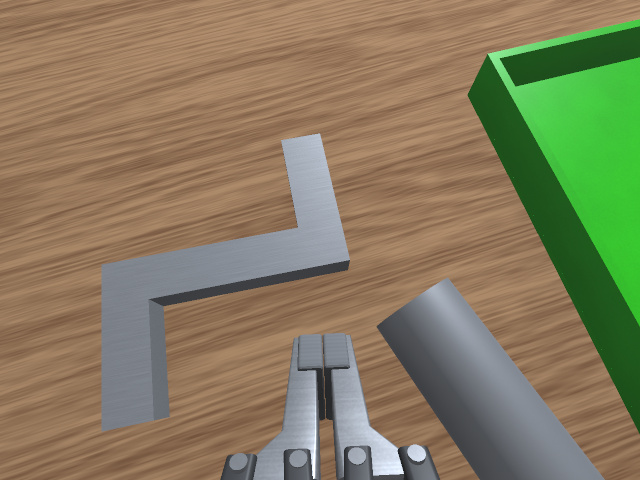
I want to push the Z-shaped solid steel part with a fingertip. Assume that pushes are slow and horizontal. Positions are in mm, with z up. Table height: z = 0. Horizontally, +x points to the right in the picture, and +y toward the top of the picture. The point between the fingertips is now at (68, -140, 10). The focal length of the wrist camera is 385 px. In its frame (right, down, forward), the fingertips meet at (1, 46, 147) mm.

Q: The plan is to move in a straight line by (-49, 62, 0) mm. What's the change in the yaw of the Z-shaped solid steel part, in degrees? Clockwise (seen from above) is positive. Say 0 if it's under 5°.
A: -25

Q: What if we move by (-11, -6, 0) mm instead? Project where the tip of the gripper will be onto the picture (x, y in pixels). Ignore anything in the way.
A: (294, 376)

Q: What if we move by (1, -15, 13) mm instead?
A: (325, 403)

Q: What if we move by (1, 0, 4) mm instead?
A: (325, 359)
